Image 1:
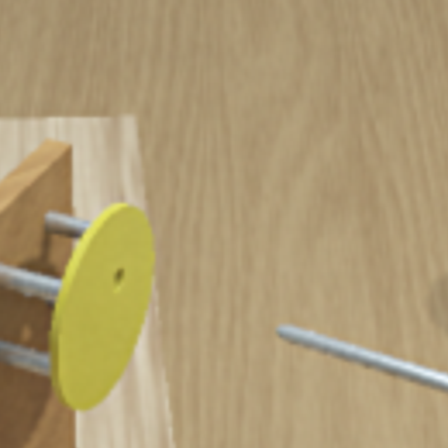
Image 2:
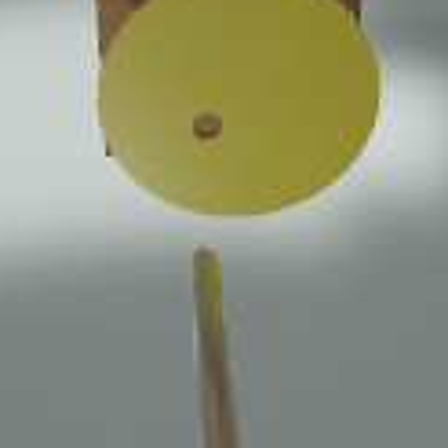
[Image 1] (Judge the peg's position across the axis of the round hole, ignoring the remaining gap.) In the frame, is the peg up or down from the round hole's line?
It's down from the line in the frame.
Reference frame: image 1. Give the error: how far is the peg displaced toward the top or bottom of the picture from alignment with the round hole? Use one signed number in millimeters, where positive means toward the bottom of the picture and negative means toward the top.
+1.7 mm
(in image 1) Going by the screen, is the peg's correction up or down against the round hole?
The correction is up on the screen.
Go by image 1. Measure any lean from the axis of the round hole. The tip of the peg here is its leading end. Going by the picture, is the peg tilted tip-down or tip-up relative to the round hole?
tip-up
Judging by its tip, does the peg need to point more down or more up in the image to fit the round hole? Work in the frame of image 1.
down
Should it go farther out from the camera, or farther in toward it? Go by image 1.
Farther in toward the camera, 4.6 mm.
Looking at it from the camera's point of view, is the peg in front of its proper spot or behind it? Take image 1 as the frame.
behind
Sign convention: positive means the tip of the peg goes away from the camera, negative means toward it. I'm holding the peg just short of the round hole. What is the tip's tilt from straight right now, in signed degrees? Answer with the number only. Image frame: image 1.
-2
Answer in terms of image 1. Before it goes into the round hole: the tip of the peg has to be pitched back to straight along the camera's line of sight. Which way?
Away from the lens
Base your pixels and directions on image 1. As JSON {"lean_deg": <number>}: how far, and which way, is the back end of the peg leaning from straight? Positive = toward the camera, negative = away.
{"lean_deg": -2}
